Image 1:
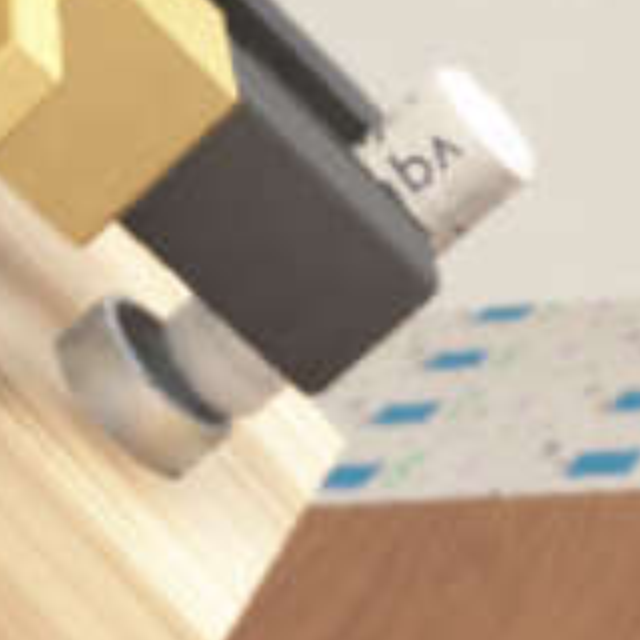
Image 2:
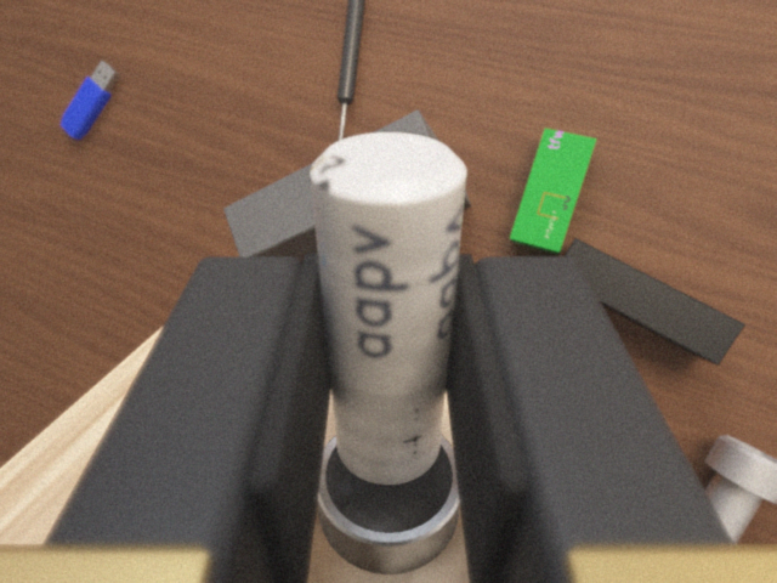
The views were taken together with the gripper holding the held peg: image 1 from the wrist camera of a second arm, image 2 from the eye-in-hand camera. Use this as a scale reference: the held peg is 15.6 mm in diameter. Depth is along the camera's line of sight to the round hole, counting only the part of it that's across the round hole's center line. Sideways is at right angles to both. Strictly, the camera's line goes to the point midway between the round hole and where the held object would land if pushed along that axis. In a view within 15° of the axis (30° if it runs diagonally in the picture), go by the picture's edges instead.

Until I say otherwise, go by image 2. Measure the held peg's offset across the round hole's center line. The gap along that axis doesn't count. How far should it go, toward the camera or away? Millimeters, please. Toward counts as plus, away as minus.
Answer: +4 mm
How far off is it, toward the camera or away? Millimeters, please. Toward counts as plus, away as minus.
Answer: -4 mm
